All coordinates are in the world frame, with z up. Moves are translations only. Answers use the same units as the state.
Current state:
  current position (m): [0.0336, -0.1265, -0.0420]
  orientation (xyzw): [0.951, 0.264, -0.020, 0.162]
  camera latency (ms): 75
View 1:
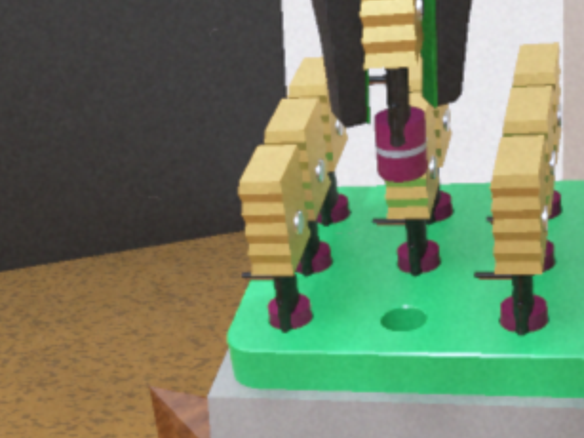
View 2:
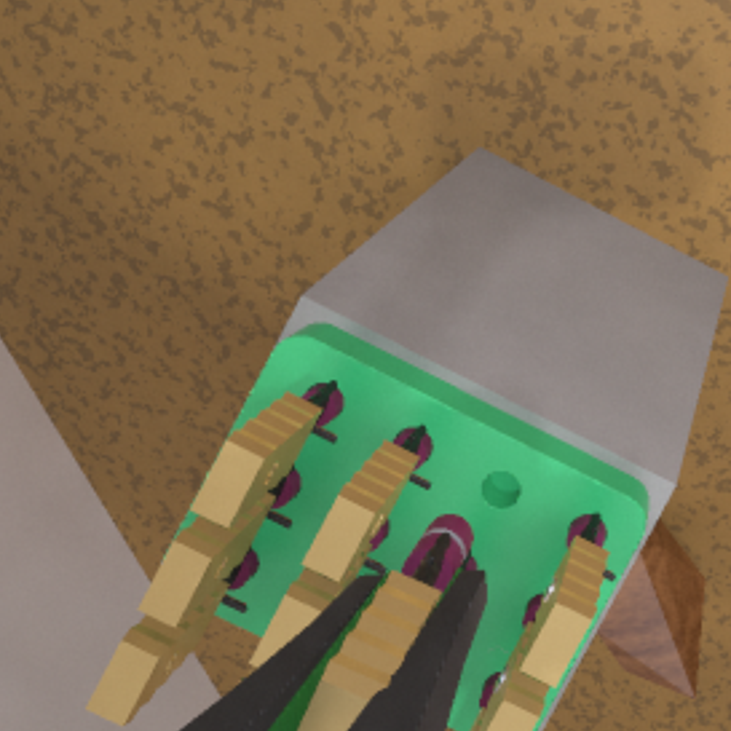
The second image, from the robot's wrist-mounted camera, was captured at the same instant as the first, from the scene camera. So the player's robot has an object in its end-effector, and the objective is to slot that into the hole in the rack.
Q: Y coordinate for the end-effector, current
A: -0.1265
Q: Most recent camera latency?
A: 75 ms
